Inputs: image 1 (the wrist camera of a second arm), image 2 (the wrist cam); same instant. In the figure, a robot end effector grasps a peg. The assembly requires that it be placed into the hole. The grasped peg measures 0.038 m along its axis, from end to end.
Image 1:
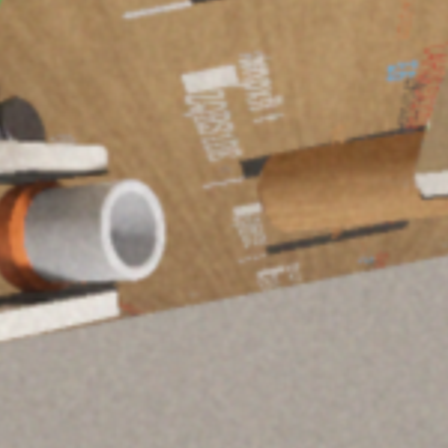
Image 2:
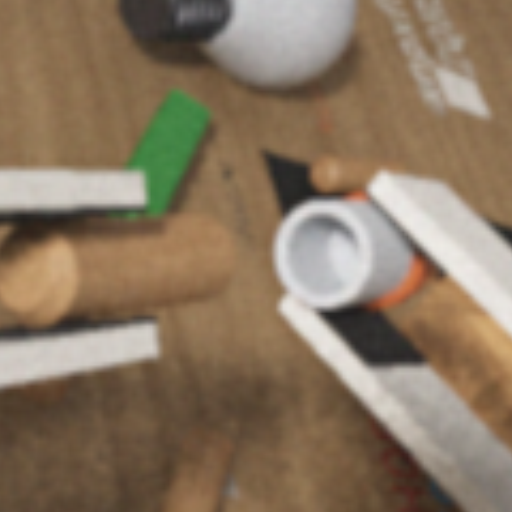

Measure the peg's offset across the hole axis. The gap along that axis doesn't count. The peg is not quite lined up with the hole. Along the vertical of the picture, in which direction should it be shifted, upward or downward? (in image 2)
Downward
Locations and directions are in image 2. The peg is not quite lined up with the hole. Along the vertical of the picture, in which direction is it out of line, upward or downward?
Upward
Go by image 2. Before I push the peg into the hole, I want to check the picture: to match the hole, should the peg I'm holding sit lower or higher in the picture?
lower
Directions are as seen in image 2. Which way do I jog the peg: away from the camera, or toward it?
toward
